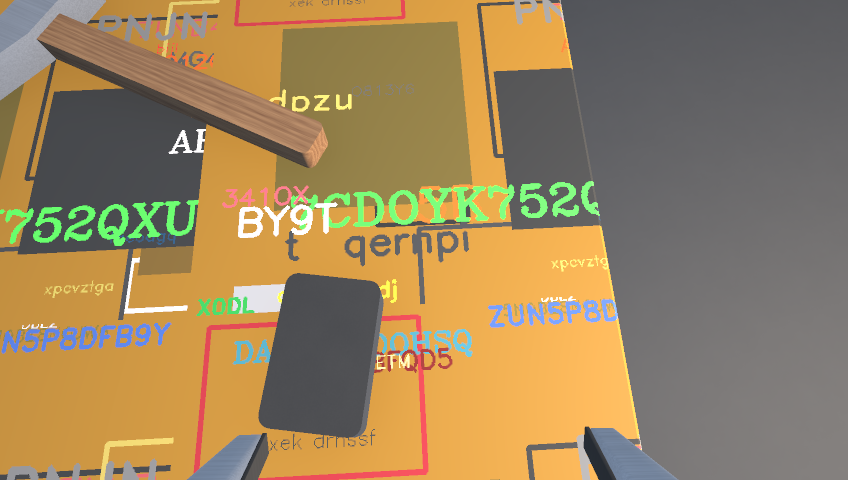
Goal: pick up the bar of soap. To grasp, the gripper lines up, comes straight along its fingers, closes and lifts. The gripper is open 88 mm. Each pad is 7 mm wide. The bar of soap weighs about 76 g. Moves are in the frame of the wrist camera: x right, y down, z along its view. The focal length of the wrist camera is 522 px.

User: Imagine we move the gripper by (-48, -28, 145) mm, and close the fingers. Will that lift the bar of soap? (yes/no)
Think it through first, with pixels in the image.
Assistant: Open fingertips: (258, 291) and (417, 288)
Their height above the table: 13 mm
Way in: clear.
The fingers overlap it by 15 mm from their tips.
Width at the pads: 52 mm
Once gripped, the pads press on it about 5° from head-on.
Weight: about 76 g
Center of mass: (325, 354)
The pads can hold that.
Answer: yes
